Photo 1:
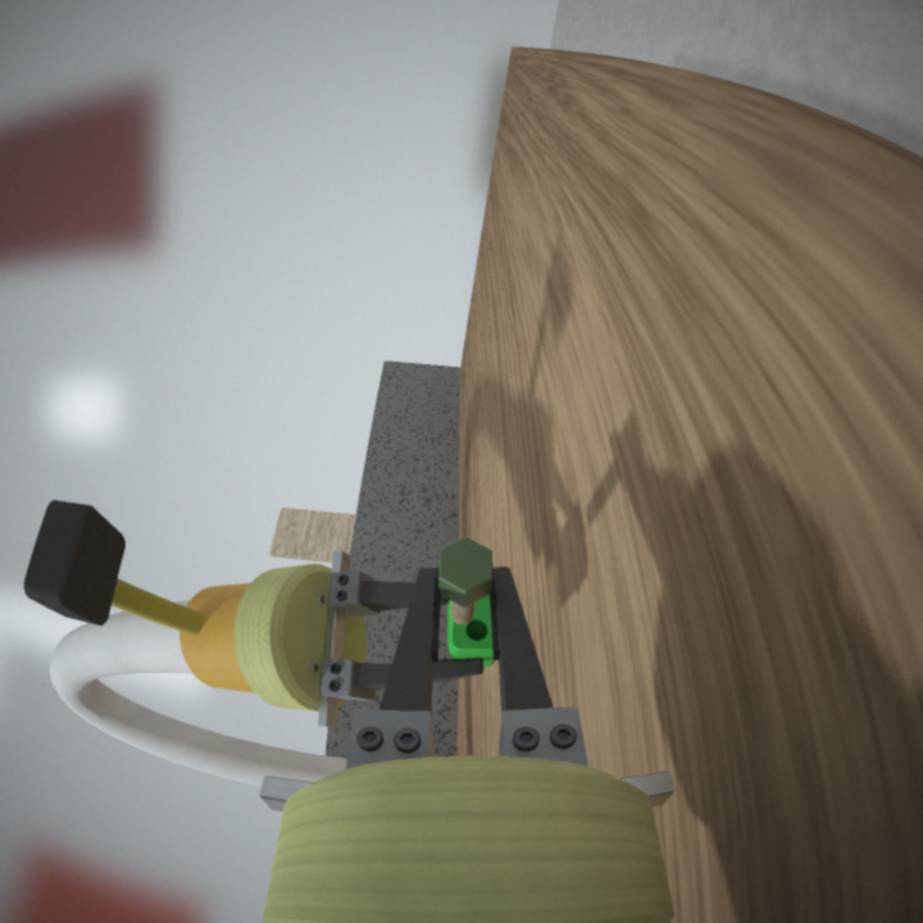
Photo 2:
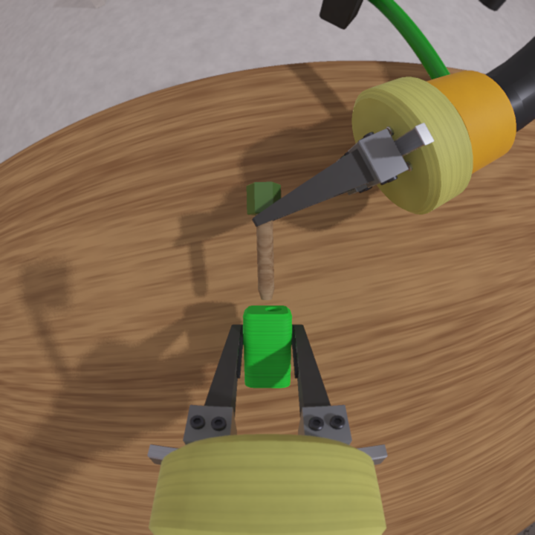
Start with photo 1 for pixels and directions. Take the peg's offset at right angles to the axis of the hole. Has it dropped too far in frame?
No

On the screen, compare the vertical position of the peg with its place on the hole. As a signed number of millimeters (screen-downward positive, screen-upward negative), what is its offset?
-3.7 mm

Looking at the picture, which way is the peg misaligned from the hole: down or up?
Up

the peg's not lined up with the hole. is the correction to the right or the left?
to the right

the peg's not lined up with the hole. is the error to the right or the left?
to the left

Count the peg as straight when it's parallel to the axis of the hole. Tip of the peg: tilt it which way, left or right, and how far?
1.5° to the right
